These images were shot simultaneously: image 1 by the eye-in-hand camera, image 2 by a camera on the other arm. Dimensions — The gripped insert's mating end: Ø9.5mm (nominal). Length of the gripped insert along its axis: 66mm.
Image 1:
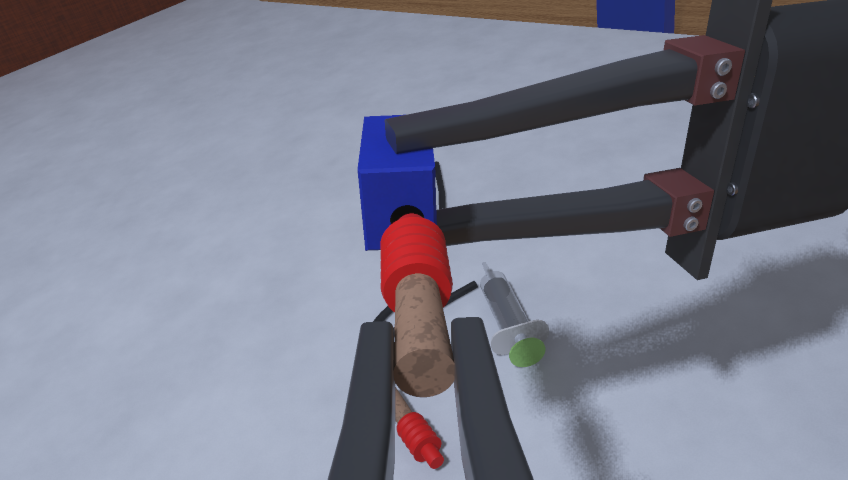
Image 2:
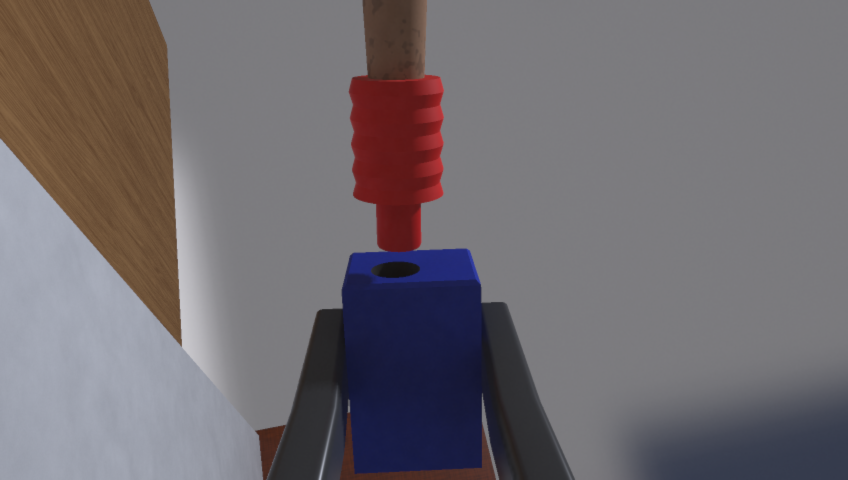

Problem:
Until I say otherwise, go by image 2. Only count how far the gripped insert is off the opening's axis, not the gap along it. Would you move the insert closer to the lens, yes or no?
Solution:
No

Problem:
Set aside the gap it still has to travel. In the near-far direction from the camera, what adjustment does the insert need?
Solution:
Move it farther from the camera.

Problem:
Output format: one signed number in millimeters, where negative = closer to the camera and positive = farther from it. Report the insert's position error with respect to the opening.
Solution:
-1.2

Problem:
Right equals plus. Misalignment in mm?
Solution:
1.0 mm

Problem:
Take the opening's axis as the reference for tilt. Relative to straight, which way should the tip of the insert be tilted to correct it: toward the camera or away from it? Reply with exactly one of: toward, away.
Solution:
toward

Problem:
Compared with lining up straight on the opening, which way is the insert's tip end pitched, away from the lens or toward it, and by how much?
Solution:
Away from the lens, 2°
